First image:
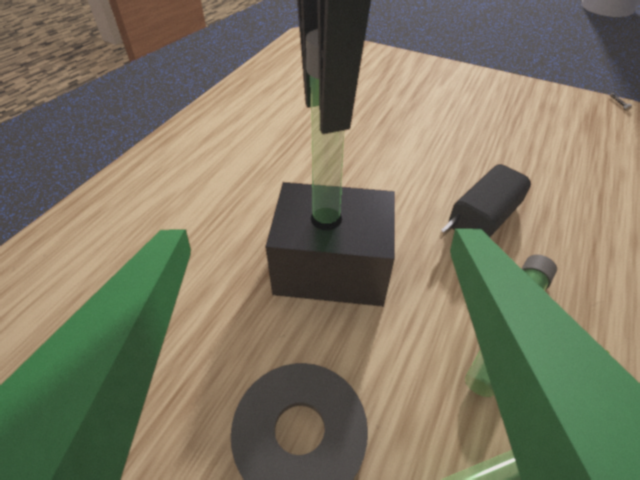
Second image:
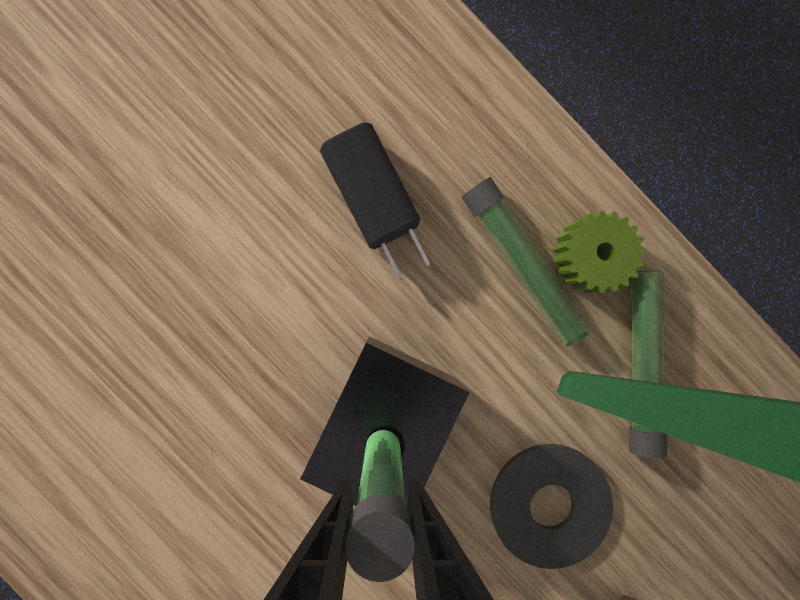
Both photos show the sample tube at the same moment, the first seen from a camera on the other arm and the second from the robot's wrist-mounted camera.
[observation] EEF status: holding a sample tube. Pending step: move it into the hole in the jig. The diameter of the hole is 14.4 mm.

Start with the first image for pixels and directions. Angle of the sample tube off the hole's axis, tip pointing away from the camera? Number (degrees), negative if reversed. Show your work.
If it were straight, the sample tube would be seen about 45° from end-on
It's seen about 45° from end-on
Its back end leans 45 - 45 = 0°
Final answer: 0
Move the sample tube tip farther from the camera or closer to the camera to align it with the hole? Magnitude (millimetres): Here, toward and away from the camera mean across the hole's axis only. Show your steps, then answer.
The first image: tip at (326,214), hole at (326,218)
The second image: tip at (383,446), hole at (385,445)
Let g be the gap along the axis, d the offset away from the first image's camera, and s the offset to the right in the first image
s ≈ 0.0 mm
In the first image it looks 2.0 mm out along the axis: 0.7 g + 0.72 d = 2.0
In the second image it looks -0.8 mm across the axis (right is positive): -0.94 d + 0.35 s = -0.8
Solving: g = 2.0 mm, d = 0.9 mm
Final answer: closer, 0.9 mm
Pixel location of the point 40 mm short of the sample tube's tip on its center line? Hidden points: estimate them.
(327,139)
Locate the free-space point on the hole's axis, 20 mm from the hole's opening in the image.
(327,185)
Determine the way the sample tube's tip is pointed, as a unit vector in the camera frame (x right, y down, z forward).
[0.00, 0.66, 0.75]
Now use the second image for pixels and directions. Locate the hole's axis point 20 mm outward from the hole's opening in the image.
(385,462)
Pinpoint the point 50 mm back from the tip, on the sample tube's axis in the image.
(381,498)
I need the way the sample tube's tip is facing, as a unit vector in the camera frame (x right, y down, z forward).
[-0.02, 0.00, 1.00]
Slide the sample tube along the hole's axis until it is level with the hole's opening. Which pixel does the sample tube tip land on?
(383,445)
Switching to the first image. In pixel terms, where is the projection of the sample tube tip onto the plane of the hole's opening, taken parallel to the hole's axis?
(326,217)
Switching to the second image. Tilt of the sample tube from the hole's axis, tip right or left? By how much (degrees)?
0 degrees
